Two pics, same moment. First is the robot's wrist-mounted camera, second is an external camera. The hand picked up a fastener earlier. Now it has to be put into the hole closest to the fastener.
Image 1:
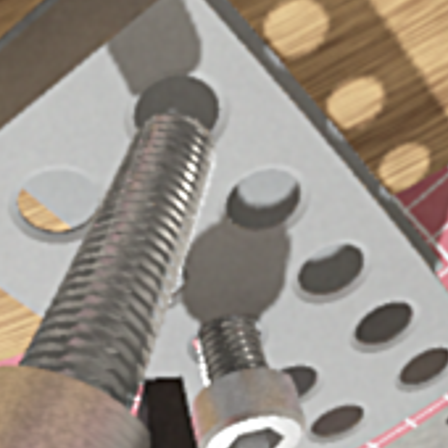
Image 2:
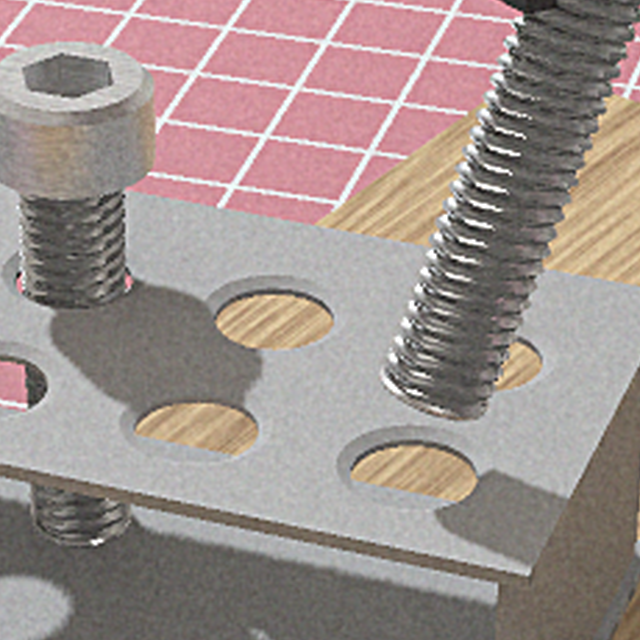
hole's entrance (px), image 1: [177, 116]
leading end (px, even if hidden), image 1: [175, 147]
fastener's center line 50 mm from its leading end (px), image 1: [91, 350]
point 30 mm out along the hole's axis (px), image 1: [207, 211]
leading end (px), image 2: [431, 396]
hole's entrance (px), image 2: [414, 467]
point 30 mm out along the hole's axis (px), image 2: [421, 276]
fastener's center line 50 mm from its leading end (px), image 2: [564, 52]
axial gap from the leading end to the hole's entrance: 10.8 mm
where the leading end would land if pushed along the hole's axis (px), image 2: [428, 463]
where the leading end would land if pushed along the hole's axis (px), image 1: [166, 116]

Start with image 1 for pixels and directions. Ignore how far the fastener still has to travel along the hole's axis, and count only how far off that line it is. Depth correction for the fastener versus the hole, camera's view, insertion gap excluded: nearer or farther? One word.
farther

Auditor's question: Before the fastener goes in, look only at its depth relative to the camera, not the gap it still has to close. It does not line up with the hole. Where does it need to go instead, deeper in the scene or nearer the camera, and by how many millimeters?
Deeper in the scene, 0.8 mm

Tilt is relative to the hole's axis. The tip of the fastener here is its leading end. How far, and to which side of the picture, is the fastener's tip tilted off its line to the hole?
21° to the right

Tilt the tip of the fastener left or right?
Left
